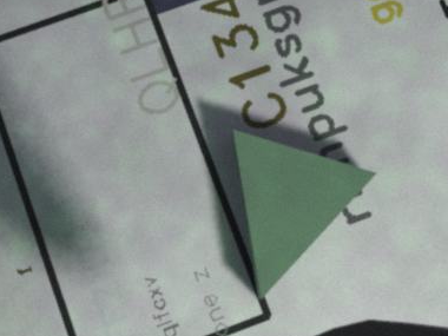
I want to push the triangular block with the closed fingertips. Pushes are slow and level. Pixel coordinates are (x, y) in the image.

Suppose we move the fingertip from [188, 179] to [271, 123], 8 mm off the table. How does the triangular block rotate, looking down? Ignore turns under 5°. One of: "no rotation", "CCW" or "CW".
CW
